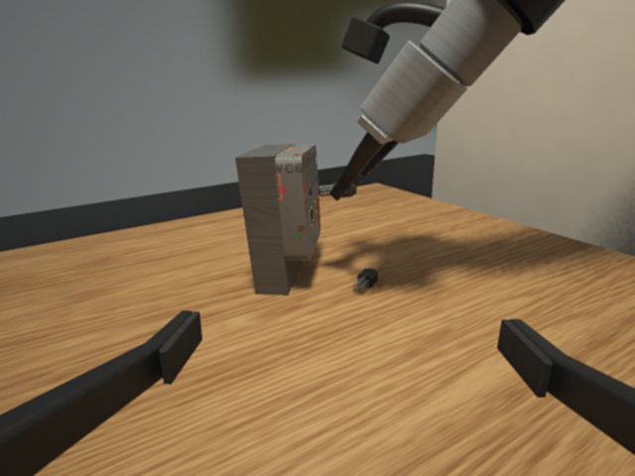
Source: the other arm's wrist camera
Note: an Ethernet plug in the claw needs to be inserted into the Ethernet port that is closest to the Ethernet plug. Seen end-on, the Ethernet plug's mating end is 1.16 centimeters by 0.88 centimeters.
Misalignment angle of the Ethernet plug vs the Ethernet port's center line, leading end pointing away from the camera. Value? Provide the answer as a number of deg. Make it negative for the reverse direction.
-21
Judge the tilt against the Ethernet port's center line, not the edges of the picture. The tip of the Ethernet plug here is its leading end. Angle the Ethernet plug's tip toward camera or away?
away
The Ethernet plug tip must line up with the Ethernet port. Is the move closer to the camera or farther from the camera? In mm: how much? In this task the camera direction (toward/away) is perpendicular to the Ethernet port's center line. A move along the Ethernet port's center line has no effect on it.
Unclear from this view: probably between 16.0 mm closer and 7.0 mm farther. A closer look or another angle would help.
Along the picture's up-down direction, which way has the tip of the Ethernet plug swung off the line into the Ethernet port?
Downward
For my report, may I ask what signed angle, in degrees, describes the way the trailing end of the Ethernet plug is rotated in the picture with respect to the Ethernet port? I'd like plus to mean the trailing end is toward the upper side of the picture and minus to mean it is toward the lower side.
+5°
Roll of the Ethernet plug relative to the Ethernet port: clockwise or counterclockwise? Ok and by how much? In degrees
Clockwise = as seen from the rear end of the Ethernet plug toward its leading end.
Can't tell exactly from this view: somewhere between 33° clockwise and 7° counterclockwise. I'd look again from closer, or from another side.
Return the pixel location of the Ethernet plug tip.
(319, 192)
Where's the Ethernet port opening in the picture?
(310, 193)
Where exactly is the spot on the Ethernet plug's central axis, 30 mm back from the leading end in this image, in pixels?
(348, 189)
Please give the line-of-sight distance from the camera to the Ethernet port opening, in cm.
32.8 cm
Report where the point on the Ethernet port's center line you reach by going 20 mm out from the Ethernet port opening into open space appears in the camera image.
(330, 193)
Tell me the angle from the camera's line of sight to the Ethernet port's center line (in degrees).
80°
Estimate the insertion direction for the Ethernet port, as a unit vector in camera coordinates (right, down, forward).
[-0.99, 0.00, 0.15]
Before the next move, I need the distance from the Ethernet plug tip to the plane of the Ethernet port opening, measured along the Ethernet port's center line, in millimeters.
8.4 mm
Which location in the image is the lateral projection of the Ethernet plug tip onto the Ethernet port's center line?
(318, 193)
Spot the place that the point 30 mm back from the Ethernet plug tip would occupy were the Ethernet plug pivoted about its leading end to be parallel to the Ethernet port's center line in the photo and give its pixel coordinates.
(349, 191)
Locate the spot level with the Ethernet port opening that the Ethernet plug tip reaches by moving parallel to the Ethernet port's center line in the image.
(310, 192)
